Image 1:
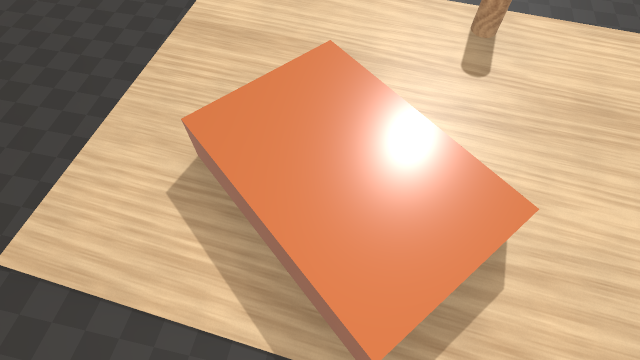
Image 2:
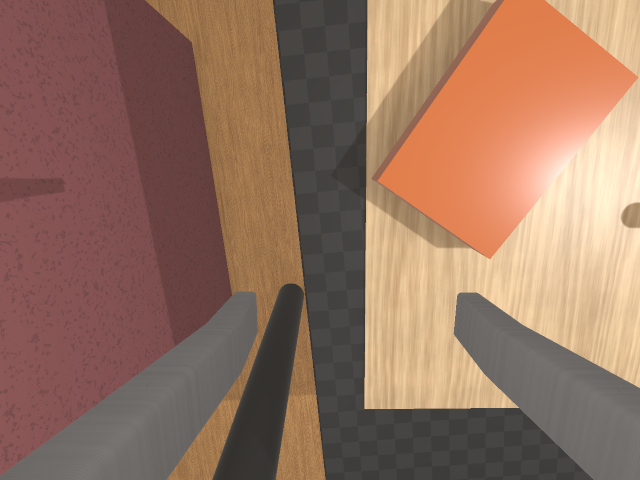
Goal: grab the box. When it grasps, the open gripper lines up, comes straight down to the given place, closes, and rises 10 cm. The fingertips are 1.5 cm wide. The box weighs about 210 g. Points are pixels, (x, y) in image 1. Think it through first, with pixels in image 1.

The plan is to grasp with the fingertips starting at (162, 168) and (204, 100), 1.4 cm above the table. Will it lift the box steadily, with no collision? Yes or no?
Way in: clear.
Between the pads: nothing. They close 0.2 cm to the side of it.
Answer: No
